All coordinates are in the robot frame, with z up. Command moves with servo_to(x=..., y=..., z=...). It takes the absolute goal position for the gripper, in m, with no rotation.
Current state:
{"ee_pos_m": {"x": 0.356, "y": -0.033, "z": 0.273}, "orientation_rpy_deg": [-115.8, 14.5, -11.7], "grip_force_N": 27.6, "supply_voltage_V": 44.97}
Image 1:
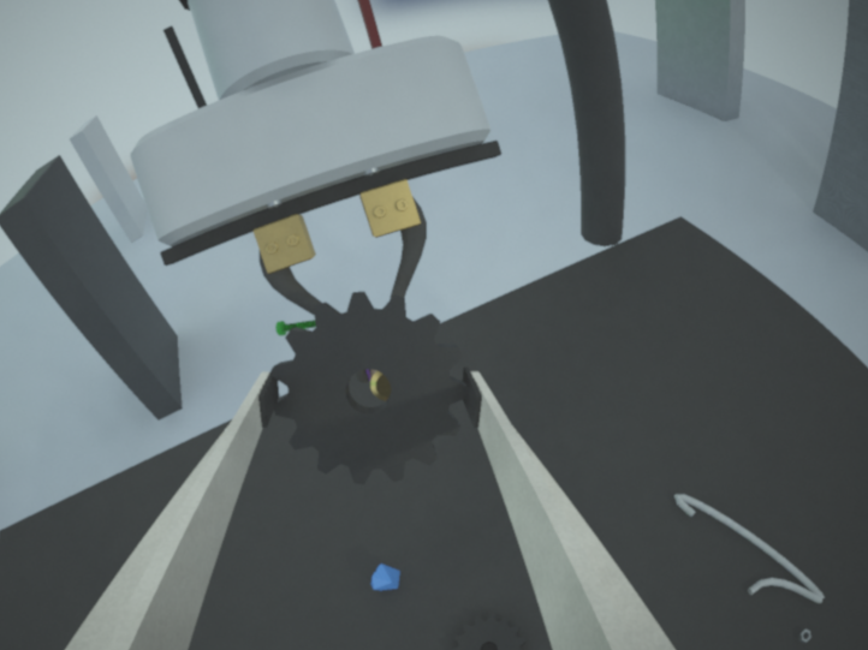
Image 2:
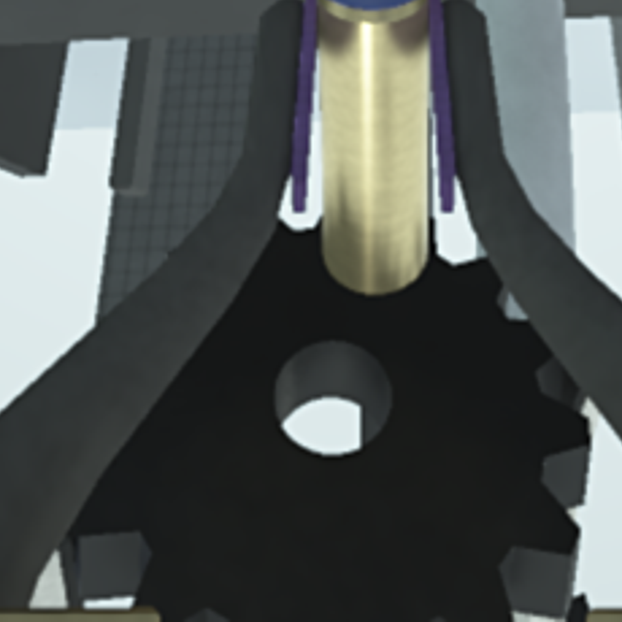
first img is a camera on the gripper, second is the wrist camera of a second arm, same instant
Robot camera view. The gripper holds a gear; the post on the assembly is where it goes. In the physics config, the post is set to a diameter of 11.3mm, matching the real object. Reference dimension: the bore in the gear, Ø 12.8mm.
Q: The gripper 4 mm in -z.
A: servo_to(x=0.356, y=-0.033, z=0.269)
